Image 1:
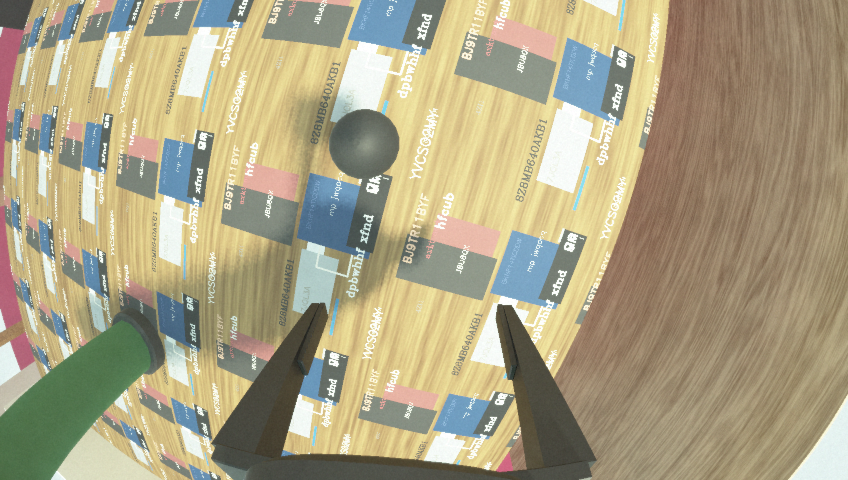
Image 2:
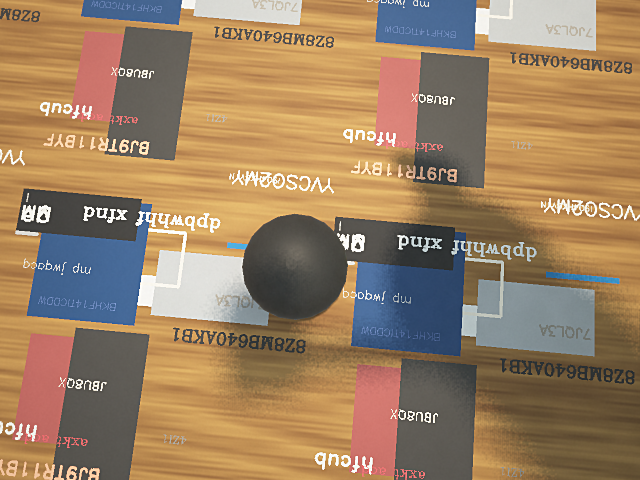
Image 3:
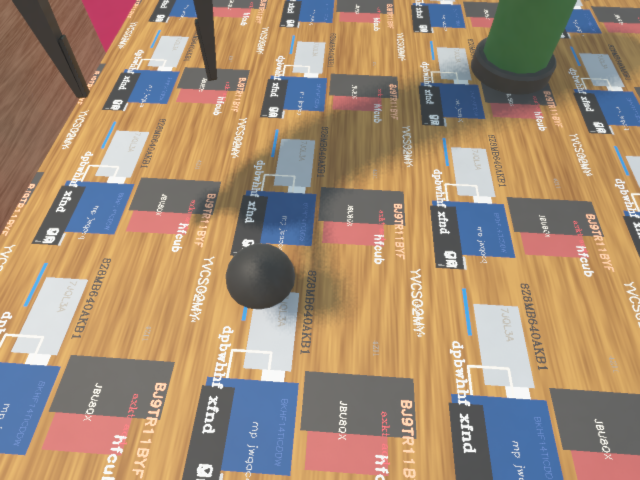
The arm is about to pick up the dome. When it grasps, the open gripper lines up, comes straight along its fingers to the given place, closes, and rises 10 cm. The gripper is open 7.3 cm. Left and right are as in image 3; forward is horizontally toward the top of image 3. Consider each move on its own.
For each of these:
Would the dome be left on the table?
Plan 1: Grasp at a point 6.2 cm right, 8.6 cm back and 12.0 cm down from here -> Yes
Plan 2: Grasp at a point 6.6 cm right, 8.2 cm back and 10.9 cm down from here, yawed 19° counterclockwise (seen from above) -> Yes
